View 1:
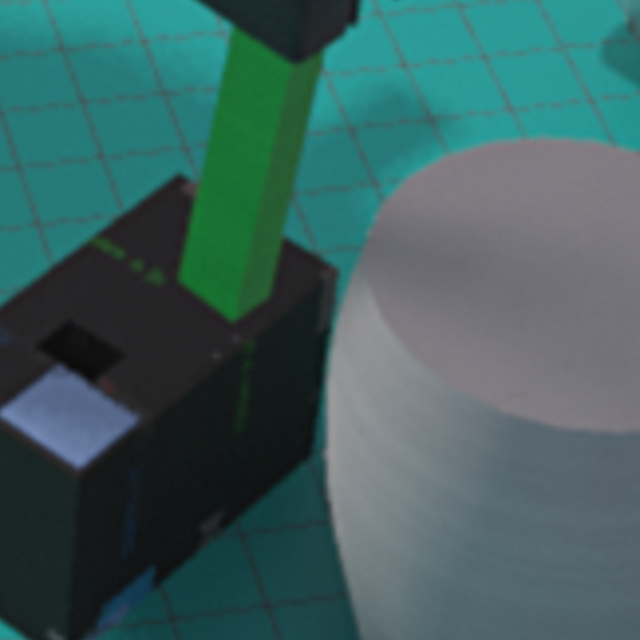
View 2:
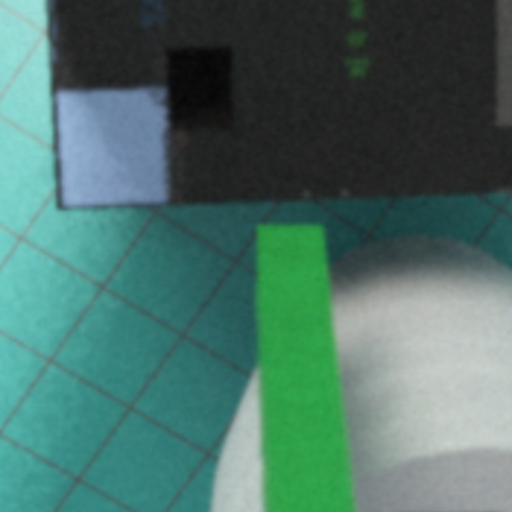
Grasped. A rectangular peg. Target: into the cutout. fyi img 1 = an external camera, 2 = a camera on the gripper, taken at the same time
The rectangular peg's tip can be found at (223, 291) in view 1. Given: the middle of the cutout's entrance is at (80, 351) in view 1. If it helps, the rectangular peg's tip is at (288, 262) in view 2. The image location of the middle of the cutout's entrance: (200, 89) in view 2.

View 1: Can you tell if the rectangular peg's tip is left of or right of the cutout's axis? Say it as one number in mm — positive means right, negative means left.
14.8
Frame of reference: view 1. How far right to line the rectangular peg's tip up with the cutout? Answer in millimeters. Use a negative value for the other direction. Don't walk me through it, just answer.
-14.8
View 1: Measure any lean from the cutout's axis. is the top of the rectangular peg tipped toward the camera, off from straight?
yes
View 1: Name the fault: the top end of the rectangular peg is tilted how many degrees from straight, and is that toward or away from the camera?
2 degrees toward the camera
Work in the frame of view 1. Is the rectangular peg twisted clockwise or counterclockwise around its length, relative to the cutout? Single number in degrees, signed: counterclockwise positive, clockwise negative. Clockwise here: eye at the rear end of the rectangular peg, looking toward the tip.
-3
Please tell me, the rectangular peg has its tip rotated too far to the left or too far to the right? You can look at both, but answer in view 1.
Too far to the left.
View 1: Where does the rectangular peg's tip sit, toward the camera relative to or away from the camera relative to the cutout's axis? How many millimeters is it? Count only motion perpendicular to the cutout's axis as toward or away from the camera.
Toward, 1.0 mm
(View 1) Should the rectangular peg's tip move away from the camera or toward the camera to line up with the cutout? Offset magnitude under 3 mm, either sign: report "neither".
neither
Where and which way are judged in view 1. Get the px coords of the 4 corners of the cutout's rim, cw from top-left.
(33, 346), (70, 318), (127, 355), (90, 384)
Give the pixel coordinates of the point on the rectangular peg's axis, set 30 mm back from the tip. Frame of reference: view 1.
(268, 84)
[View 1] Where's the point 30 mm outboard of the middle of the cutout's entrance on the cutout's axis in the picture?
(96, 142)
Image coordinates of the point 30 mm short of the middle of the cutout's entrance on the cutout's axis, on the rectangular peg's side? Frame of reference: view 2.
(188, 216)
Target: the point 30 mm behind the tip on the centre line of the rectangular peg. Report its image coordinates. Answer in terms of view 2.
(304, 473)
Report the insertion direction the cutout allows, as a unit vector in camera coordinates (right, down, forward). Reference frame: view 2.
[-0.07, -0.20, 0.98]
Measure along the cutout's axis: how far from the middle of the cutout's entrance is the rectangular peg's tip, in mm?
11.8 mm
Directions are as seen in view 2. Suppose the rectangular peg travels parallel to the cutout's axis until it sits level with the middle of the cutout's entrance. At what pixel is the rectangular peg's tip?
(286, 209)
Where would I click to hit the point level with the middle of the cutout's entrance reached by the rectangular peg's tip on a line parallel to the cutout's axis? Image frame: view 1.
(214, 370)
